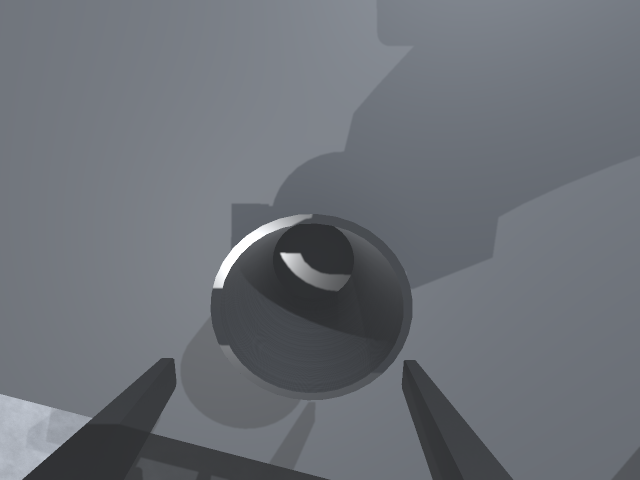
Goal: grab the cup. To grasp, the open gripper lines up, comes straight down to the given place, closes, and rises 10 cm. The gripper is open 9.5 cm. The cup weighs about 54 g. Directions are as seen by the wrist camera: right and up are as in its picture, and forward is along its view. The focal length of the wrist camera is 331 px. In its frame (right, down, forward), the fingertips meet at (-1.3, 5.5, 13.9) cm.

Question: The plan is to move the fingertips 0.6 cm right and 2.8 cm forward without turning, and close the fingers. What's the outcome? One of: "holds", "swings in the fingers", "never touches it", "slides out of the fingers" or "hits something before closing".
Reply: slides out of the fingers

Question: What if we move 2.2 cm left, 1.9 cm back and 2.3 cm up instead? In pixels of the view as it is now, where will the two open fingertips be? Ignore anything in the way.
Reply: (90, 327) and (353, 330)

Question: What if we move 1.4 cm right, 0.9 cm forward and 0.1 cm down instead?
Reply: (216, 364) and (429, 366)

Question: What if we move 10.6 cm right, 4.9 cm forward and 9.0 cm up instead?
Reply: (401, 176) and (567, 179)
